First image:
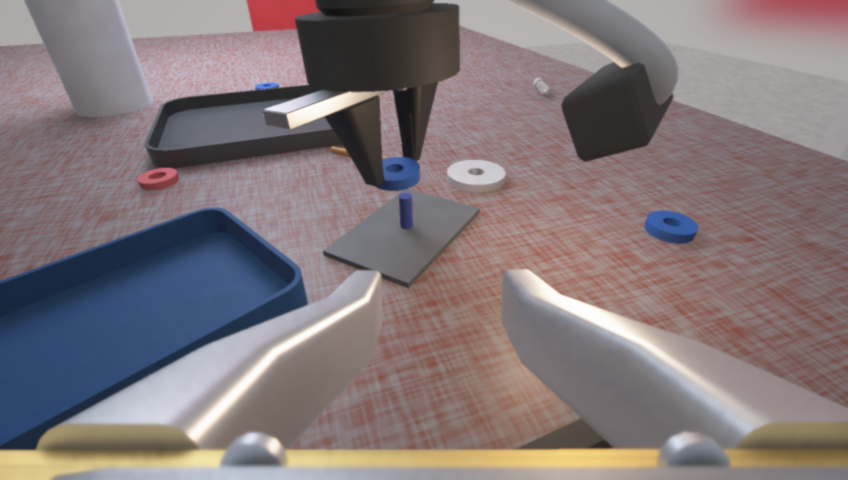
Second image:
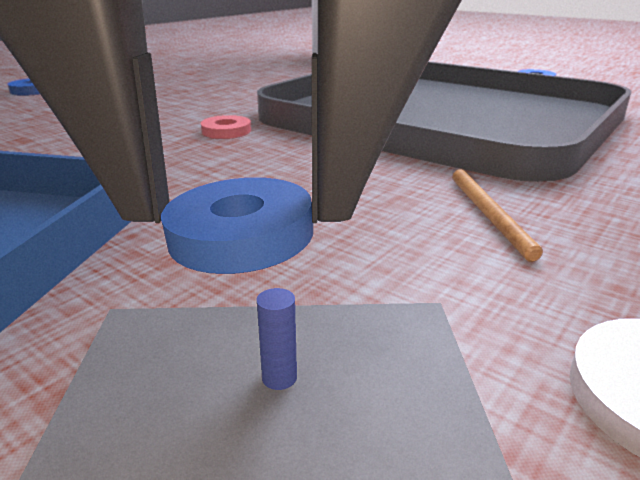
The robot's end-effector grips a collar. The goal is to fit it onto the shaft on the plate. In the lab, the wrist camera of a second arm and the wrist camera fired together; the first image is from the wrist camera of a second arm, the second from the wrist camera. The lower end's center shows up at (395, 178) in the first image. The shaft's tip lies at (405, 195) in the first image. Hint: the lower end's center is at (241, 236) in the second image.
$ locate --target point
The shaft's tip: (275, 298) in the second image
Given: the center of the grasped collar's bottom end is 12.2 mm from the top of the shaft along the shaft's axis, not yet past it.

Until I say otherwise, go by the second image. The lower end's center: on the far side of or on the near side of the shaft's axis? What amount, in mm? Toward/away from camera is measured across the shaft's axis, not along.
Far side, 2.5 mm

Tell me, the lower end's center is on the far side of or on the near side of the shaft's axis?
Far side

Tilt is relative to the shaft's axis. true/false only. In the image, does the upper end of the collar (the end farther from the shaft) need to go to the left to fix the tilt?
false

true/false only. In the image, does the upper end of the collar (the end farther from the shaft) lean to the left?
true
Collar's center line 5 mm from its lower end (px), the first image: (394, 170)
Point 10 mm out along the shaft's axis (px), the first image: (404, 179)
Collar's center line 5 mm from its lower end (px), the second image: (238, 211)
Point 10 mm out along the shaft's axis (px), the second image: (273, 252)
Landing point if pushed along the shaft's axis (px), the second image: (246, 293)
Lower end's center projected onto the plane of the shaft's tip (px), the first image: (396, 199)

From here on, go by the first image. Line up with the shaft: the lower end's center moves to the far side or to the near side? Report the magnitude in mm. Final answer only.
Far side, 3.6 mm

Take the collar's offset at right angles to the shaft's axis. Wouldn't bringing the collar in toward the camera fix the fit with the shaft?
No

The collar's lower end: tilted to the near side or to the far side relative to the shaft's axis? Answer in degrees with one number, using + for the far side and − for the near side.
3

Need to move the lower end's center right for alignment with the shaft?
Yes

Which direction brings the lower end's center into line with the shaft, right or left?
Right
